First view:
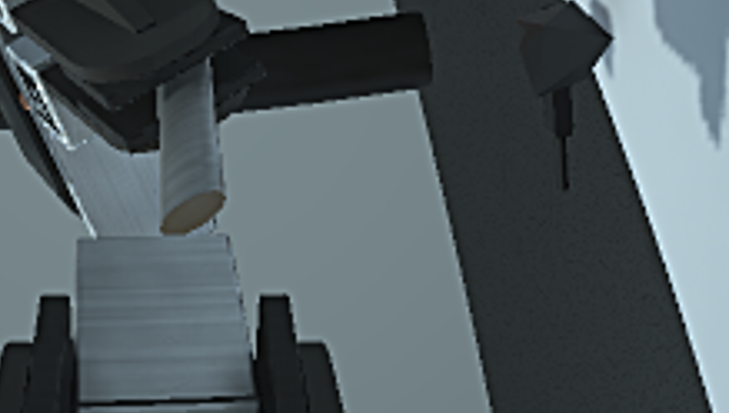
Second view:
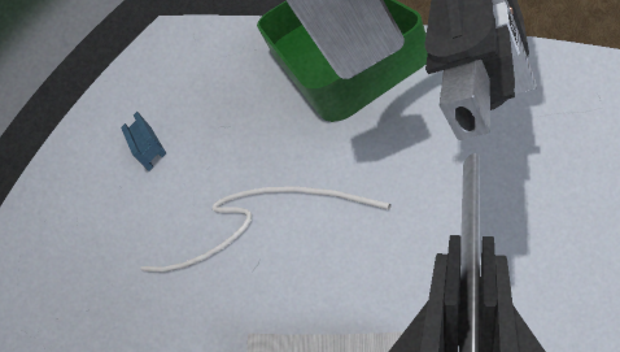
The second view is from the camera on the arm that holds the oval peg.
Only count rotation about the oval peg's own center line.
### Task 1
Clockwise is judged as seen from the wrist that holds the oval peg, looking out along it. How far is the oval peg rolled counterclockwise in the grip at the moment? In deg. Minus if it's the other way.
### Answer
-16.4

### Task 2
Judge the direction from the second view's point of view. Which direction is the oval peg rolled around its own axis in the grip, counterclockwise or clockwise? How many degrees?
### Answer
clockwise, 16.4 degrees
